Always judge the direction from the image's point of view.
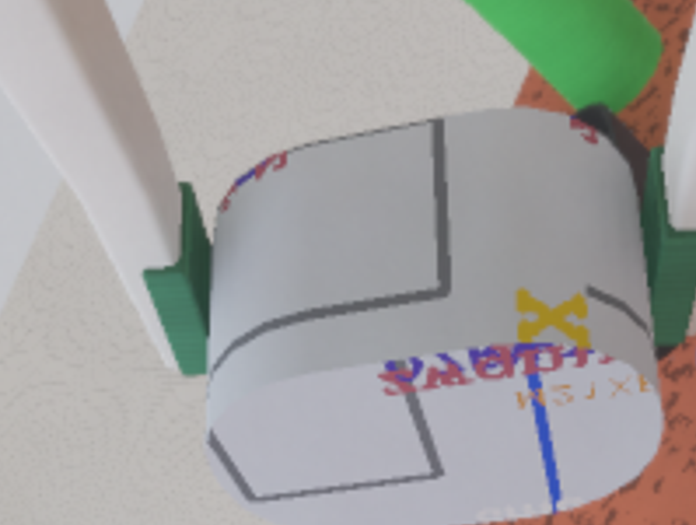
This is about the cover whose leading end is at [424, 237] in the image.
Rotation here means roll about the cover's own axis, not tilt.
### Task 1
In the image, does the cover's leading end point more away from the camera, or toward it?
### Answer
Away

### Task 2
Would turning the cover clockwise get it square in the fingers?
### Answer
Yes

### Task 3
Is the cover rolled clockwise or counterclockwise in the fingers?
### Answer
Counterclockwise
